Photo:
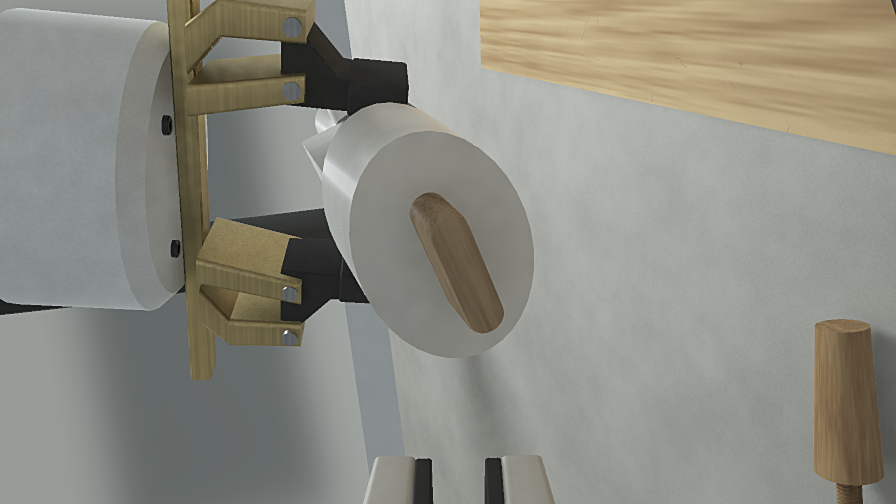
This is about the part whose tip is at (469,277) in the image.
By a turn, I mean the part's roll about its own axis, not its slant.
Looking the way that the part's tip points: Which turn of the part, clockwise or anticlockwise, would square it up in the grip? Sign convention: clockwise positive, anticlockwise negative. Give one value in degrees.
-27

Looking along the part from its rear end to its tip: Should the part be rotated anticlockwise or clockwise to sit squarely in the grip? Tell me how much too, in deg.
27° anticlockwise

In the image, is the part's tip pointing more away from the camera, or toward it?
toward
